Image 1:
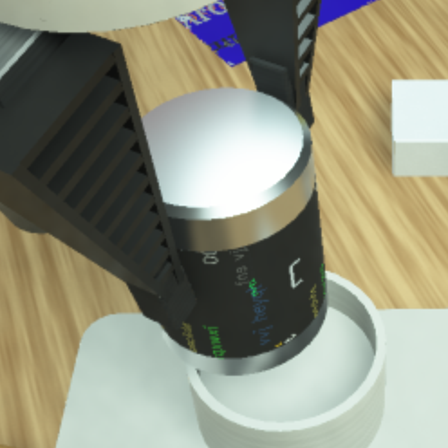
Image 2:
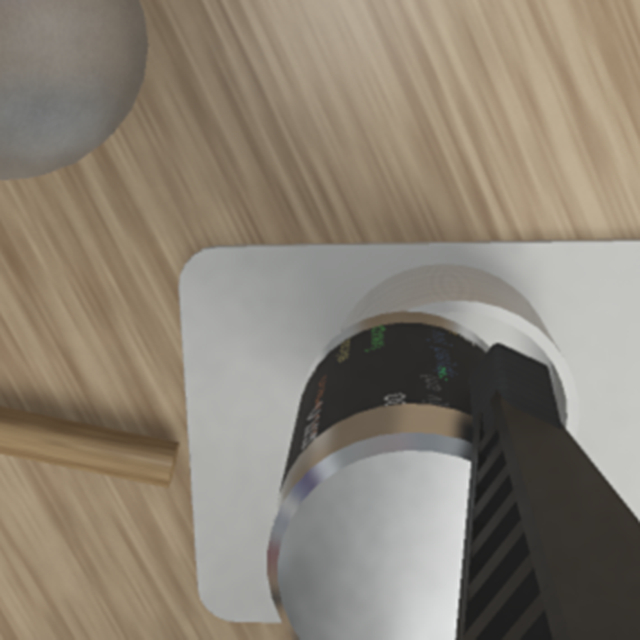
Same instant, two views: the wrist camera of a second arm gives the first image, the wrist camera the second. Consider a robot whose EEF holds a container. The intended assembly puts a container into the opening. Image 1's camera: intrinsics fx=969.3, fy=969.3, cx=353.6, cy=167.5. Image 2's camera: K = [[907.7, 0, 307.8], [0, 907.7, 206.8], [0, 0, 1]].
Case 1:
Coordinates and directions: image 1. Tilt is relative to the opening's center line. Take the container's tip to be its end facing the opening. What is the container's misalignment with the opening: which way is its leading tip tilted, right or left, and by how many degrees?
Right, 2 degrees
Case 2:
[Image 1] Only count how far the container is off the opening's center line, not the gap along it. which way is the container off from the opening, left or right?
left
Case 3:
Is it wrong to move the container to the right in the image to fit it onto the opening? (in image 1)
No
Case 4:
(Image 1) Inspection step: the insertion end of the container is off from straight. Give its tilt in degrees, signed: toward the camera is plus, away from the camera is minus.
2°
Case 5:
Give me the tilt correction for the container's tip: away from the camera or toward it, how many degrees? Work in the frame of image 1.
Away from the camera, 2°
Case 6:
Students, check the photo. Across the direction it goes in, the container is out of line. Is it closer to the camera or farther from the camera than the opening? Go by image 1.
Farther
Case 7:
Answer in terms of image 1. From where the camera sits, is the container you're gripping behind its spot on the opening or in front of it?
Behind
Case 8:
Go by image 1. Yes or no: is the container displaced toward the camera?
No
